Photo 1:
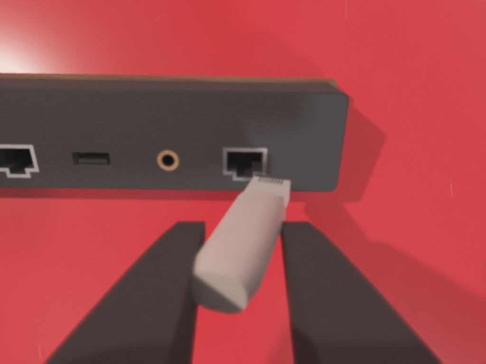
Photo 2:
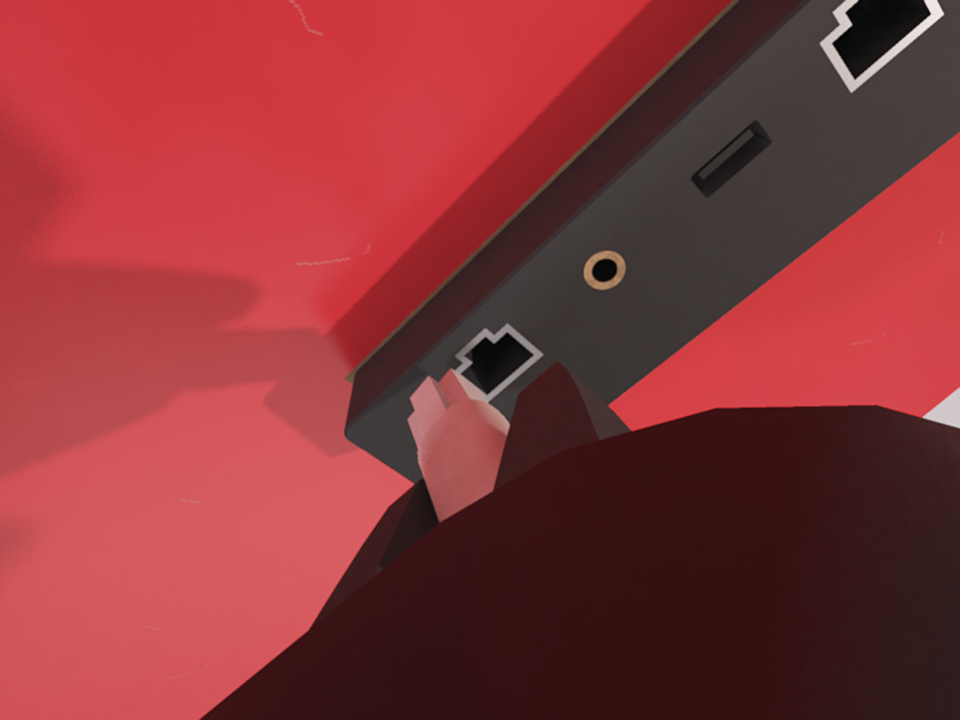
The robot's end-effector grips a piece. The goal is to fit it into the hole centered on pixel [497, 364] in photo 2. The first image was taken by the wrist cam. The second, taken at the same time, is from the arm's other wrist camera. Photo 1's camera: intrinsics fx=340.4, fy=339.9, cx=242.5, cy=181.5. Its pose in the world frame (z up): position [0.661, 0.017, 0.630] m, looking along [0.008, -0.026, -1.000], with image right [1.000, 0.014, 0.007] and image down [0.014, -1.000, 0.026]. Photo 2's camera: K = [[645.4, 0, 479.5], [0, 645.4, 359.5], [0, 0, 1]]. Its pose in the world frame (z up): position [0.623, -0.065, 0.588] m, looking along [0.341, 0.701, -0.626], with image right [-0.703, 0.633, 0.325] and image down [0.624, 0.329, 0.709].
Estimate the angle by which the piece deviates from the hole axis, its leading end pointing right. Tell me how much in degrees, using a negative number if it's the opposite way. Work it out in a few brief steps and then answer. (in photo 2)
Leading end at x=443, y=403
20 mm back along its center line: x=470, y=457
If it were straight, that would be at x=444, y=483
The difference has a component of 28.4 px right
At about 6.88 px/mm, that's 28.4 / 6.88 = 4.1 mm
Its rear end leans asin(4.1 / 20) = 12° that way, so its leading end points left
Final answer: -12
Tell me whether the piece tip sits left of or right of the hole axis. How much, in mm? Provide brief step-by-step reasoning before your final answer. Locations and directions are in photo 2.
Leading end at x=443, y=403, hole at x=497, y=364
Gap along the axis ≈ 8.6 mm
Pushed straight in, it lands at x=442, y=376
Its miss has a component of 55.1 px left
Scale that way ≈ 5.45 px/mm
Offset = 55.1 / 5.45 = 10.1 mm
Final answer: left, 10.1 mm
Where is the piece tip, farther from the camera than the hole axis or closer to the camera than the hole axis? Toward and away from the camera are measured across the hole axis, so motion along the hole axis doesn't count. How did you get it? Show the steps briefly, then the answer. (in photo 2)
Photo 2: leading end at x=443, y=403, hole at x=497, y=364
Photo 1: leading end at x=271, y=187, hole at x=244, y=161
Let g be the gap along the axis, d the offset away from photo 2's camera, and s the offset to the right in photo 2
s ≈ -10.1 mm
In photo 2 it looks 5.3 mm out along the axis: 0.54 g + 0.84 d + 0.07 s = 5.3
In photo 1 it looks 8.4 mm out along the axis: 0.35 g - 0.68 d - 0.65 s = 8.4
Solving: g = 8.5 mm, d = 1.7 mm
Final answer: farther
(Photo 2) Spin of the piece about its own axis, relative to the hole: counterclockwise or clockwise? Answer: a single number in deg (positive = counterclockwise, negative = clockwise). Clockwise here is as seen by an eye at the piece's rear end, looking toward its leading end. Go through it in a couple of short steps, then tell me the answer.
Across its leading end, its midline runs from x=421, y=428 to x=464, y=378
Matched to the hole, that would run from x=421, y=428 to x=465, y=378
So it's rolled about 1° counterclockwise
Final answer: 1
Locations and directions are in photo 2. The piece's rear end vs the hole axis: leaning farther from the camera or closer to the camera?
closer
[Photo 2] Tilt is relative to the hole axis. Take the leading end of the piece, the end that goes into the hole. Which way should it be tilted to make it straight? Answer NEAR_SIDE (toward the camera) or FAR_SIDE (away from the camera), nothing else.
NEAR_SIDE
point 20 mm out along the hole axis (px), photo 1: x=245, y=186
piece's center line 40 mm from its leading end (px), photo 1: x=232, y=263
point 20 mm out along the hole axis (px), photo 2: x=507, y=432
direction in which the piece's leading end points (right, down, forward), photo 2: [-0.25, -0.33, 0.91]
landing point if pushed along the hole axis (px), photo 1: x=269, y=177
